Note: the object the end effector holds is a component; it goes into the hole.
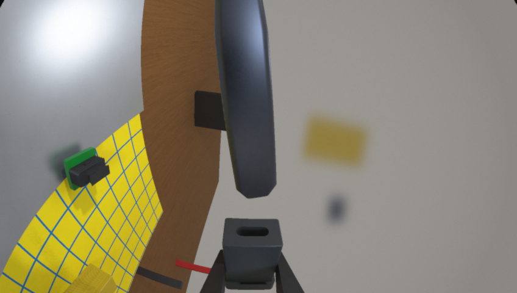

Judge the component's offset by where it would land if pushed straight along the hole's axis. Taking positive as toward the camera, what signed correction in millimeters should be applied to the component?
-4.2 mm

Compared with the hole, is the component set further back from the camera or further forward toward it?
Further forward

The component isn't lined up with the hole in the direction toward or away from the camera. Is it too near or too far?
Too near

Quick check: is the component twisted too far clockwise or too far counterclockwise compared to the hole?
counterclockwise

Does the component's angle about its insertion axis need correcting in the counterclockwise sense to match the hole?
No.

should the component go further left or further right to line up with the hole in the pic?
further left

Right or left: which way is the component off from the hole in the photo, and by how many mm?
Right, 0.7 mm

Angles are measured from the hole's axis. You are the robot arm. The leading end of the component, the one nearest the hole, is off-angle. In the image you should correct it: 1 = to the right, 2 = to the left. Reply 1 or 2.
2

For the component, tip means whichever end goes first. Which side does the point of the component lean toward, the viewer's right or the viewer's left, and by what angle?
The viewer's right, 9°

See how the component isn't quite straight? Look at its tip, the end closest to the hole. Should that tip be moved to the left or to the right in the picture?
Left

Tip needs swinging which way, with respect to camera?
Toward the camera.
